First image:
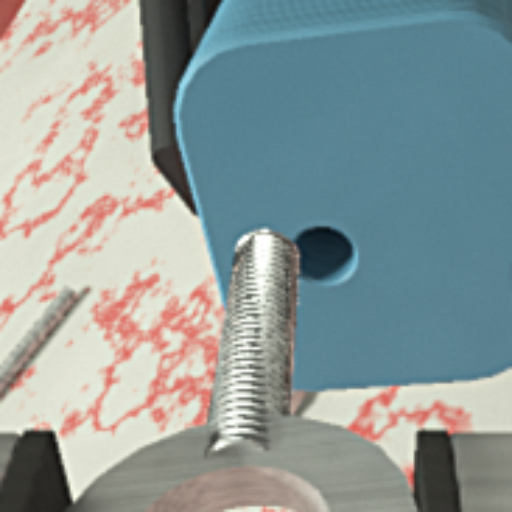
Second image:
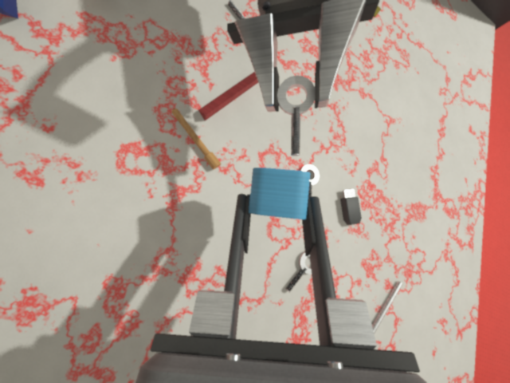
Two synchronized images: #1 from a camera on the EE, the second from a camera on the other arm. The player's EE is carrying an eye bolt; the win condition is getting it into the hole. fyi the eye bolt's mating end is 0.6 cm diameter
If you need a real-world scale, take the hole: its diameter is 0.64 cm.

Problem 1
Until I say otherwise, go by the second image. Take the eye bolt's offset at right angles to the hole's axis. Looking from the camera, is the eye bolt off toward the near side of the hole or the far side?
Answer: Near side
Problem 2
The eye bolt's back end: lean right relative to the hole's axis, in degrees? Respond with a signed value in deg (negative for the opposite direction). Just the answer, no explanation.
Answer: -5
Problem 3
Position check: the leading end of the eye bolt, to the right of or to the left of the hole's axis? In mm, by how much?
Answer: 3.5 mm right
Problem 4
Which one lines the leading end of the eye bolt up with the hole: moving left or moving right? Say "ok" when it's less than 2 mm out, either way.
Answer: Left
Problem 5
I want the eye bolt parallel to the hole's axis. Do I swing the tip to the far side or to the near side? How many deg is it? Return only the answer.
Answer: 1 degree to the near side
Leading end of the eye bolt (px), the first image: [267, 257]
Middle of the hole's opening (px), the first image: [323, 256]
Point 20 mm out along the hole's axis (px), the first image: [301, 375]
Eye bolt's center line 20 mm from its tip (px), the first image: [251, 392]
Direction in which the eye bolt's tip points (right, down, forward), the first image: [0.00, -0.67, 0.74]
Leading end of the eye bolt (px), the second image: [295, 155]
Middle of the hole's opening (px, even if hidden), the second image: [288, 173]
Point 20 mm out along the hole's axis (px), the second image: [291, 142]
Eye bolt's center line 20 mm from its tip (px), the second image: [295, 123]
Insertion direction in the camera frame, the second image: [-0.09, 1.00, 0.01]
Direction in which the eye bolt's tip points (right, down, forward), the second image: [-0.01, 1.00, 0.02]
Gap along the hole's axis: 10.9 mm
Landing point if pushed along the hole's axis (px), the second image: [293, 172]
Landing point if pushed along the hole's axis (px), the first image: [282, 199]
